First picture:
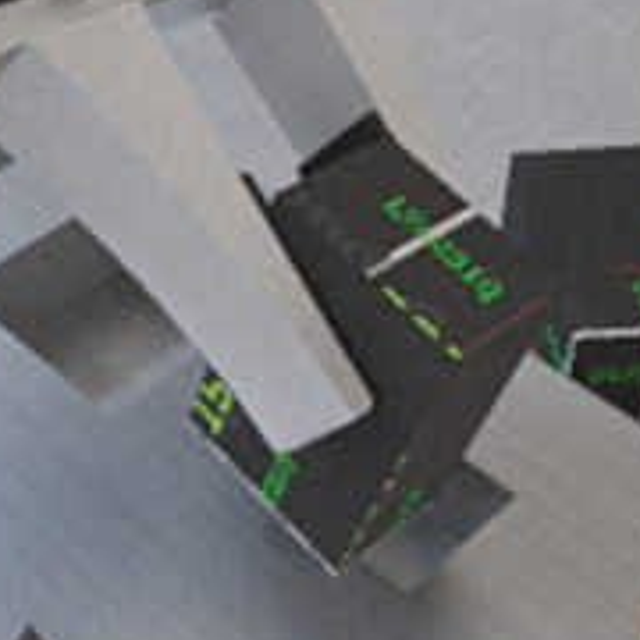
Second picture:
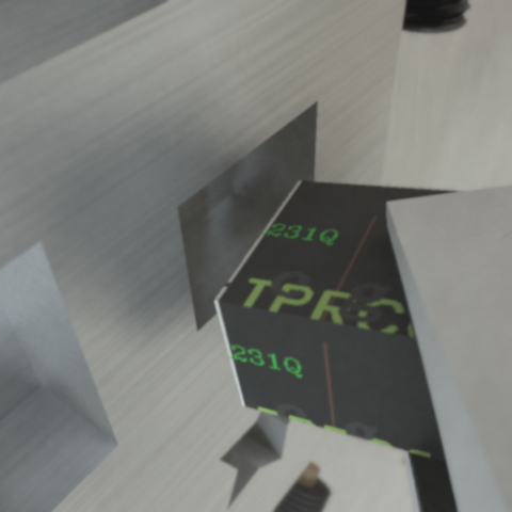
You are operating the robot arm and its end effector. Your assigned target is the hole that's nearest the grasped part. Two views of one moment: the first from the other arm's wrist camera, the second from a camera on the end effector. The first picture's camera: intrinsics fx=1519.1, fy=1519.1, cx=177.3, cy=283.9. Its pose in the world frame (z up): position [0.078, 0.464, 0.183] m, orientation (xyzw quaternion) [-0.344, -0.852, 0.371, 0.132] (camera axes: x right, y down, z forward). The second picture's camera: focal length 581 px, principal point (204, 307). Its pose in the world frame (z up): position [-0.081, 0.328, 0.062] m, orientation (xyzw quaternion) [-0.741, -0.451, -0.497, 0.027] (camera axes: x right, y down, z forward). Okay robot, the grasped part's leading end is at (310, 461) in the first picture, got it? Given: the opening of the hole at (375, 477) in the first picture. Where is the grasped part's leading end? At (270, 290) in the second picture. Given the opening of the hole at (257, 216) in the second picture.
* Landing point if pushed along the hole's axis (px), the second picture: (239, 275)
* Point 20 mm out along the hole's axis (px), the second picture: (380, 267)
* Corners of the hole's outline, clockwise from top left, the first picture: (237, 459), (347, 375), (518, 495), (407, 593)
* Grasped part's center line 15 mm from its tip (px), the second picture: (371, 306)
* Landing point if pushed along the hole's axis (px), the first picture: (309, 489)
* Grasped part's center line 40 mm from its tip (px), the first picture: (410, 261)
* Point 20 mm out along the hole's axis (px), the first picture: (384, 378)
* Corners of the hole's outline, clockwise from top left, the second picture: (177, 207), (317, 100), (312, 223), (197, 332)
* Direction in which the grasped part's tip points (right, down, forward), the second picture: [-0.86, -0.17, 0.48]
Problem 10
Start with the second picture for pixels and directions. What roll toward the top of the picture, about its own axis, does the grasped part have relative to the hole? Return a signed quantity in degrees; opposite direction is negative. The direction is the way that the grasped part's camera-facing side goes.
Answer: +1
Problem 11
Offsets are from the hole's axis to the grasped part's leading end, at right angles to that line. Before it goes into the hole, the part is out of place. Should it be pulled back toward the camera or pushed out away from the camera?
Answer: Pulled back
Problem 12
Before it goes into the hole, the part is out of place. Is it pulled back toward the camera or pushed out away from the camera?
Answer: Pushed out
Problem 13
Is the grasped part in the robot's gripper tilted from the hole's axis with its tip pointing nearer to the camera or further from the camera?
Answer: Nearer
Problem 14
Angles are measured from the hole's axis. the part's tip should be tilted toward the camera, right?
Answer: no
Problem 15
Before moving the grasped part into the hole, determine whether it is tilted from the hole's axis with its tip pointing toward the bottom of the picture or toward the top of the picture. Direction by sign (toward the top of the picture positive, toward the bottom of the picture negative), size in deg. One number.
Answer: -15
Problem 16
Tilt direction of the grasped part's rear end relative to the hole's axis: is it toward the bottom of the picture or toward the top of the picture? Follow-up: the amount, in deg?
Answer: Up, 15 degrees
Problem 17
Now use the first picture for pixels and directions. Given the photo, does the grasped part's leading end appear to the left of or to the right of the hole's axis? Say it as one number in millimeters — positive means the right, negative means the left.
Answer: -8.8
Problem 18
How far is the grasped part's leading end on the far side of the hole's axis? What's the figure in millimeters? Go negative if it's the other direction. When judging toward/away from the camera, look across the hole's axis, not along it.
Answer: -3.0
